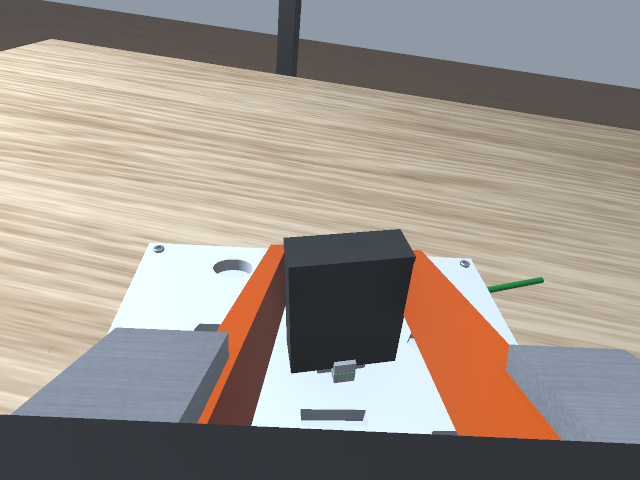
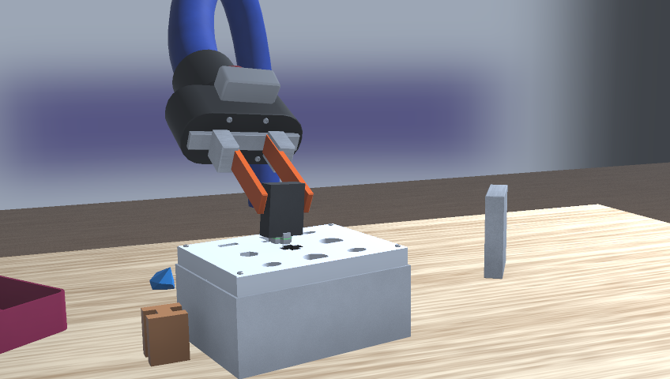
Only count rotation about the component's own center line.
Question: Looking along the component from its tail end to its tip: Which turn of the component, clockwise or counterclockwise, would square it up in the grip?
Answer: Clockwise
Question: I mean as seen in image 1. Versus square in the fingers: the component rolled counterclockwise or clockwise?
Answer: Counterclockwise
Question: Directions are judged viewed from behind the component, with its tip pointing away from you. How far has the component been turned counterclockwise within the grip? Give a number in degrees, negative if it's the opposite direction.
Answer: 11
